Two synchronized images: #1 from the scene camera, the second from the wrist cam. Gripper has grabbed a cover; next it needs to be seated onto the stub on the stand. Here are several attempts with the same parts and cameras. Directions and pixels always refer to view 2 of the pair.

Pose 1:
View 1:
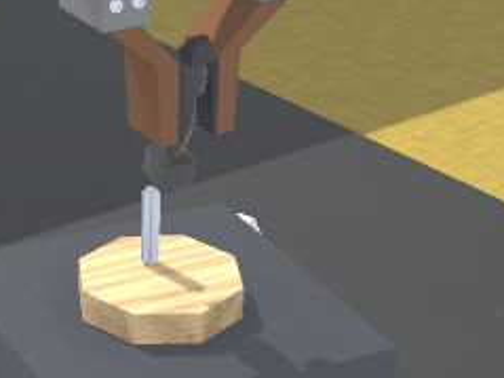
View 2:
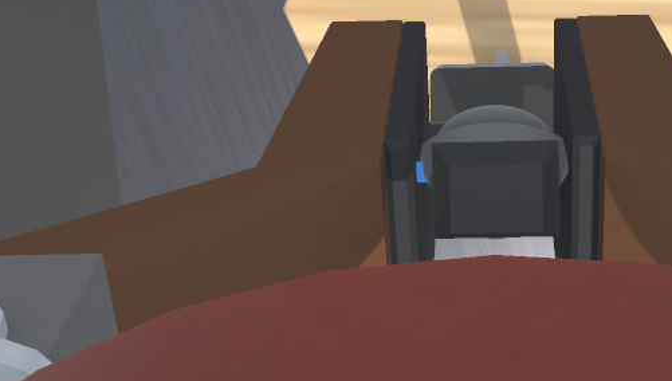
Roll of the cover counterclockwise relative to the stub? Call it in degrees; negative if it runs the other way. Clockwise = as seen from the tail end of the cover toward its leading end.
3

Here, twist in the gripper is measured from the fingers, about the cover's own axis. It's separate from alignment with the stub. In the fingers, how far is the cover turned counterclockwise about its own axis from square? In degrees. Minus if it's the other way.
0

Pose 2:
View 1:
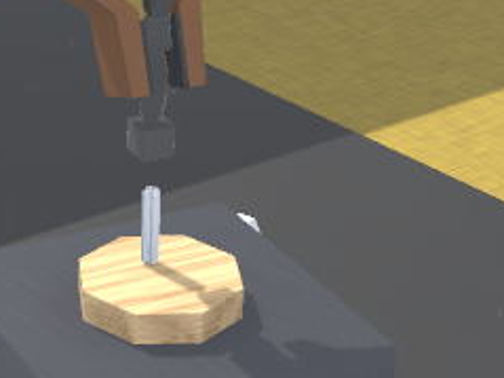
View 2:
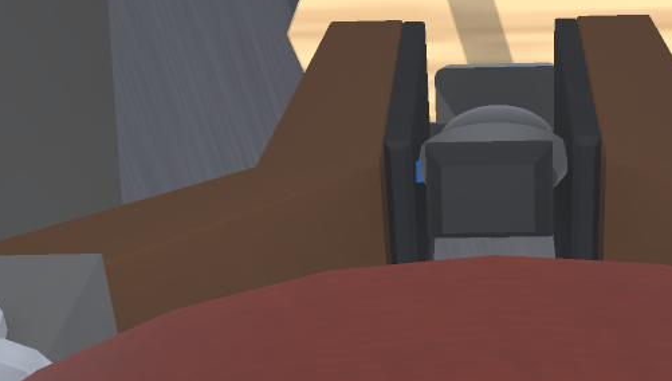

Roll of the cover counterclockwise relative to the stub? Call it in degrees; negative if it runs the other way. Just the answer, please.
0

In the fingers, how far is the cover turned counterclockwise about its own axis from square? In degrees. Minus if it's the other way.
0

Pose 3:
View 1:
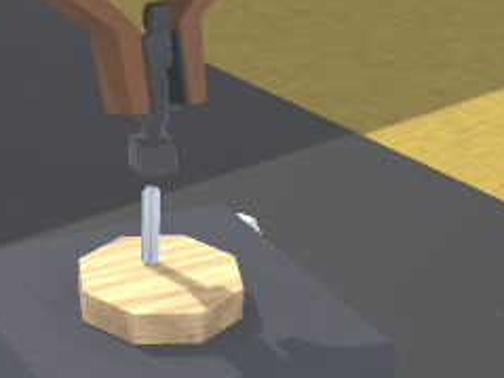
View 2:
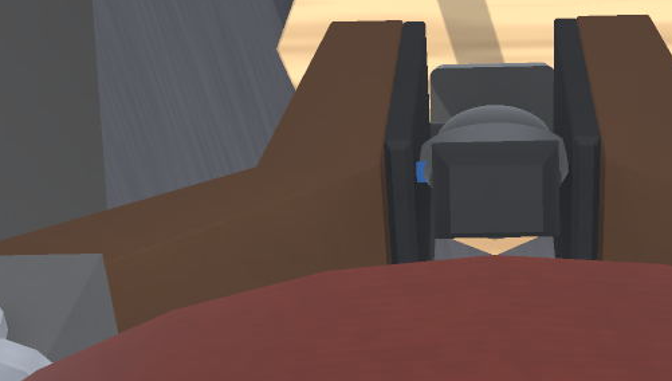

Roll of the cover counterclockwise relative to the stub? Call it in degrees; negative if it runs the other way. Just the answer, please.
0

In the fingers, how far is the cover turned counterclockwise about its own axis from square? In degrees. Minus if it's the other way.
0
